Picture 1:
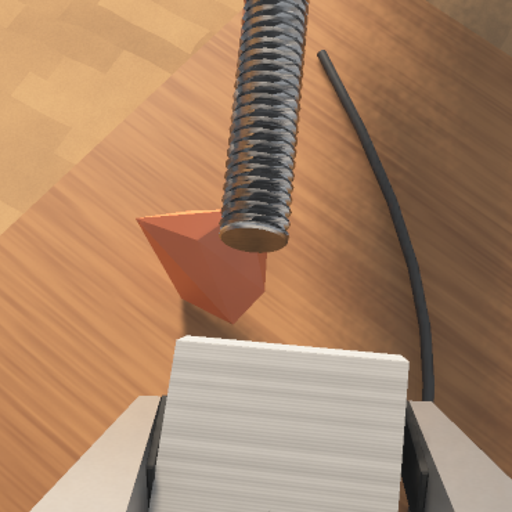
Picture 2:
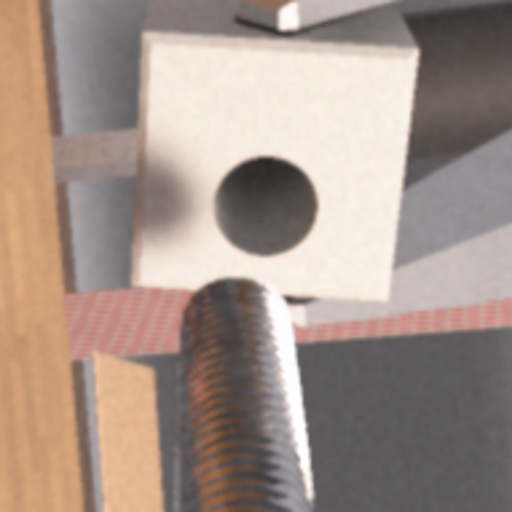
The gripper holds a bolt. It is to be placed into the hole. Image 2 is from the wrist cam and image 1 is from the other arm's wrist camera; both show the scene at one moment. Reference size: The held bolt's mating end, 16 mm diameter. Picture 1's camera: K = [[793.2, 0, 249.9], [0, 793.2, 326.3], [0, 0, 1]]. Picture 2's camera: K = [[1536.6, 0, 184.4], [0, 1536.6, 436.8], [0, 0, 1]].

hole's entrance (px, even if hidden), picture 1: (272, 369)
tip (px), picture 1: (253, 240)
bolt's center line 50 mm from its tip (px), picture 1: (272, 44)
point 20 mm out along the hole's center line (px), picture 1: (283, 277)
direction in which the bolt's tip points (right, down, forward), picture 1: [-0.09, 0.96, -0.27]
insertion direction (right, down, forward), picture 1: [-0.13, 0.95, -0.29]
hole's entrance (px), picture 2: (265, 207)
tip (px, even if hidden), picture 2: (234, 324)
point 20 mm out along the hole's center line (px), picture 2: (268, 248)
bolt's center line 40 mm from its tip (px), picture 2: (241, 458)
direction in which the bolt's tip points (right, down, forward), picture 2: [0.01, -0.47, 0.88]
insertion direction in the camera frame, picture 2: [0.03, -0.44, 0.90]
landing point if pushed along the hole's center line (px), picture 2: (233, 254)
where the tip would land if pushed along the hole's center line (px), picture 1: (235, 371)
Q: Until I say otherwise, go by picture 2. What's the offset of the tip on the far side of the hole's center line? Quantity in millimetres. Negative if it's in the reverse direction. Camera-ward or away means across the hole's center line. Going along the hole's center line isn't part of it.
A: +8
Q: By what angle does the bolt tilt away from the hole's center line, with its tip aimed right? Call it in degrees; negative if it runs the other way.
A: -1
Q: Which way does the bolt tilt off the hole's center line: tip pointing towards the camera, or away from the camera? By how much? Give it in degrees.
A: towards, 2°
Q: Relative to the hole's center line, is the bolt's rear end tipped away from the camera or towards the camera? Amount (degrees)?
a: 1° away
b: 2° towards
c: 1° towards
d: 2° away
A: d
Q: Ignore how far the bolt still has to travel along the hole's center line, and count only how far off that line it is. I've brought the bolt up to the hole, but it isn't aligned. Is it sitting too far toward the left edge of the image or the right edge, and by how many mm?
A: The left edge, 5 mm
